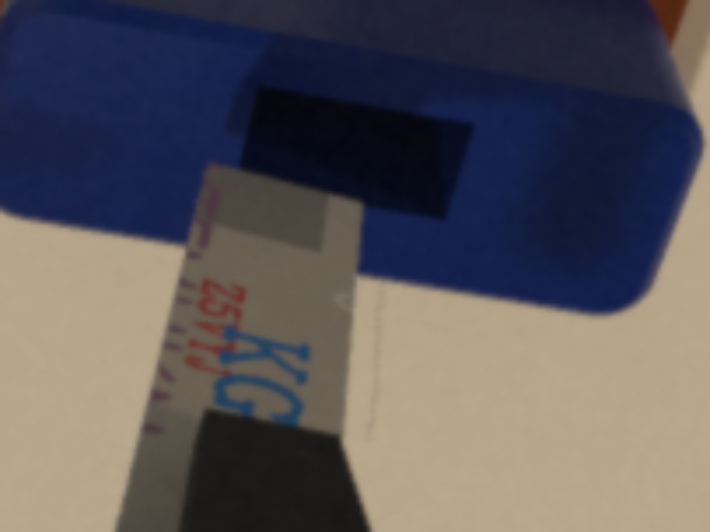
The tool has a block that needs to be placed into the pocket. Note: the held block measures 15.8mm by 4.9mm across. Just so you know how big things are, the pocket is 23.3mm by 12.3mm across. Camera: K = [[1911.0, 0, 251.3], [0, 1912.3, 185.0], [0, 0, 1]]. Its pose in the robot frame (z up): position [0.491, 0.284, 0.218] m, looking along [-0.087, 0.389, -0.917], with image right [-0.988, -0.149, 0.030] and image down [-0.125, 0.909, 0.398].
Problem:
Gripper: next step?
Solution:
Swing the block's back end 5° right and 6° away from the camera, pivoting on its tip. Roll it 2° counterclockwise, as seen from its back end. Shift the block 7.8 mm right. Then slide it straight in.
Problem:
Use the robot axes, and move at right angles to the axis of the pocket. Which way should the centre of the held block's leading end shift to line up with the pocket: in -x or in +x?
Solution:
-x
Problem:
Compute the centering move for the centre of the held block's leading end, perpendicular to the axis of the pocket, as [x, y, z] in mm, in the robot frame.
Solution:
[-8.1, 0.3, 0.0]
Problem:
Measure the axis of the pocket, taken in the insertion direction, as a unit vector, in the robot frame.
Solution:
[-0.01, -0.15, -0.99]
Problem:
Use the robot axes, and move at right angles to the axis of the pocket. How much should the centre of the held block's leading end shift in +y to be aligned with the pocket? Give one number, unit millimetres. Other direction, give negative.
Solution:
0.3
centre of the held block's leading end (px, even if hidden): (280, 199)
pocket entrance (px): (353, 154)
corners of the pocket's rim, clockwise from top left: (257, 85), (475, 124), (445, 220), (234, 184)
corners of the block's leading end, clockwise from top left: (216, 168), (351, 204), (343, 229), (209, 194)
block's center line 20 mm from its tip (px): (263, 297)
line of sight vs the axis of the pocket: 31°
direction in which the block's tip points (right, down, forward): [0.09, -0.44, 0.89]
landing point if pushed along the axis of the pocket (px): (278, 142)
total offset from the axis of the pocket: 8.1 mm
